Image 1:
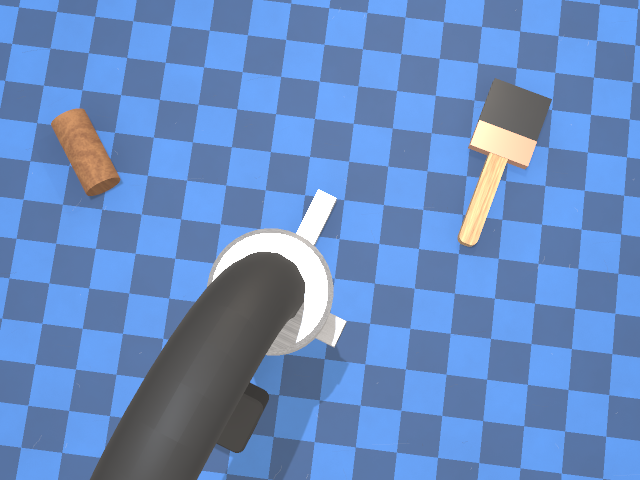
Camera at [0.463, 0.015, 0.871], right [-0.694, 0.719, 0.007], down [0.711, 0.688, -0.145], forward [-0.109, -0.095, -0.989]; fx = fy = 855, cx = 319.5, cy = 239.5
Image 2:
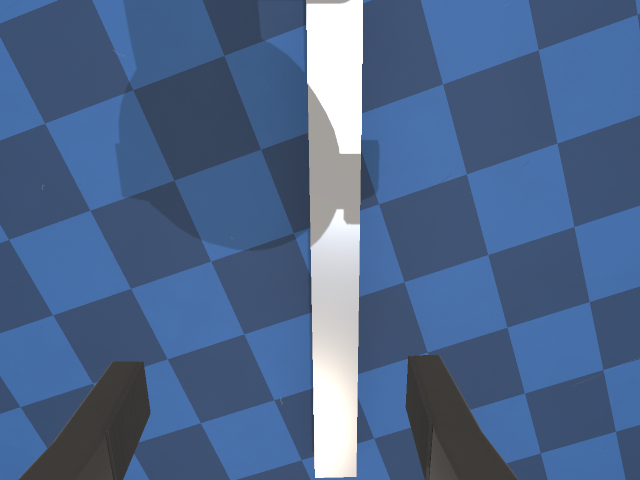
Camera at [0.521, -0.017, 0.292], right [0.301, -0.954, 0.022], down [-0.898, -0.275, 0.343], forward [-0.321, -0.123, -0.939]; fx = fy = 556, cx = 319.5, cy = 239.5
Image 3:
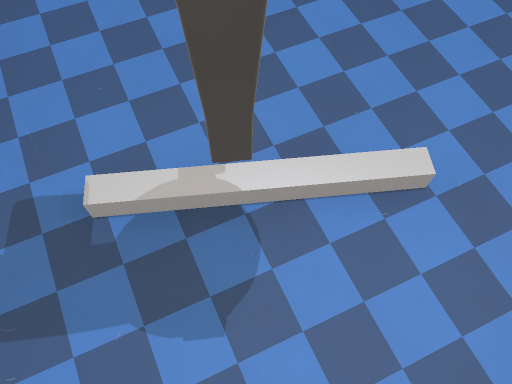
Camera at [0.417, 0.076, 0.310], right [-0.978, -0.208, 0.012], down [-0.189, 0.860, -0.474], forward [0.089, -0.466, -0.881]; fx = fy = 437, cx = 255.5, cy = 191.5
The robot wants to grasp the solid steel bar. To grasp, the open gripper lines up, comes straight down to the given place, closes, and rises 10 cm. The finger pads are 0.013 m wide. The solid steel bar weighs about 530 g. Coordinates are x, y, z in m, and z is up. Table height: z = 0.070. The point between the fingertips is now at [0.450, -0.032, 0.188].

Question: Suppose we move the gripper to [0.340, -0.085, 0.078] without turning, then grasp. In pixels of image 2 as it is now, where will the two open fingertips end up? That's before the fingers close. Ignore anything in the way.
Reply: [273, 464] and [391, 462]

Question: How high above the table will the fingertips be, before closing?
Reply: 0.008 m

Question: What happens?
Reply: It swings in the fingers, since they grip too far from its center of mass.
